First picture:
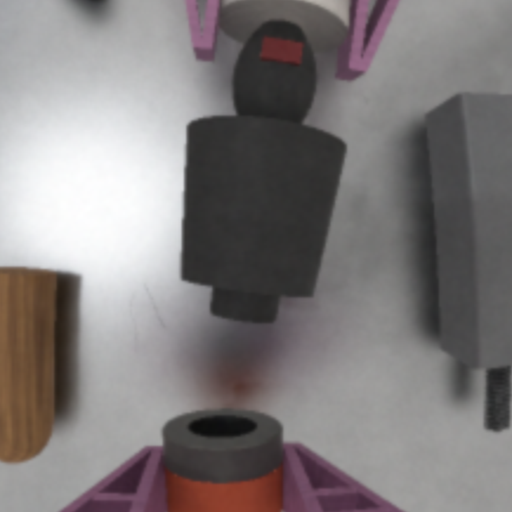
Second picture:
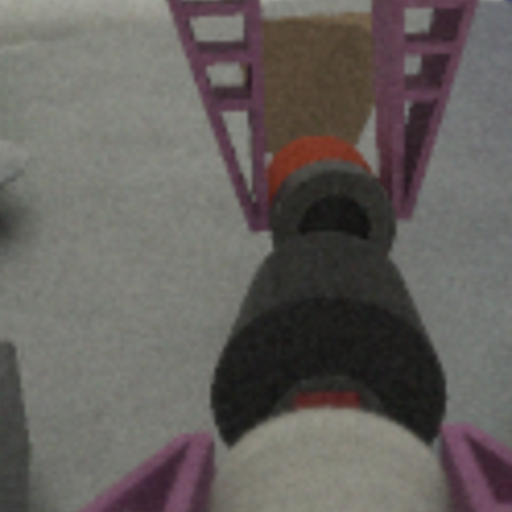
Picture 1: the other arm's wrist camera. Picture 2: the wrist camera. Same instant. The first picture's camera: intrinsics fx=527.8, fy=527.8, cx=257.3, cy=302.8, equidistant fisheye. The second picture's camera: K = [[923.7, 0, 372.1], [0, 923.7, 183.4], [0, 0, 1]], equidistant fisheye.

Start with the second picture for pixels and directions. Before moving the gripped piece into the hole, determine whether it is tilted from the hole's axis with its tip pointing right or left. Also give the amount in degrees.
8° right
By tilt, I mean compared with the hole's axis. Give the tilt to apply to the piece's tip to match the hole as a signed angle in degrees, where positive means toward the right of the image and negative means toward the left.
-8°
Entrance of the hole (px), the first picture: (222, 425)
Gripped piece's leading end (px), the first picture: (242, 317)
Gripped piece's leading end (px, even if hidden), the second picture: (327, 291)
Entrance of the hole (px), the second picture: (334, 230)
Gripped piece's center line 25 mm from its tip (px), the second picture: (328, 366)
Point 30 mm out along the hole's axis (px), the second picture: (364, 299)
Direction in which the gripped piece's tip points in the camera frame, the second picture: [-0.05, -0.31, 0.95]
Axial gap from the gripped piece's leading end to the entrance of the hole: 20.8 mm
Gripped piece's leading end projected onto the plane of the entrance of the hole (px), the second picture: (311, 244)
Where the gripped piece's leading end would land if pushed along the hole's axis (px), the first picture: (244, 421)
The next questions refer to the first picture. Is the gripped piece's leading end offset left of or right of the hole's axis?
Right
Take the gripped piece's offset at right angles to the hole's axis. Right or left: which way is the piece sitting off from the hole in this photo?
right
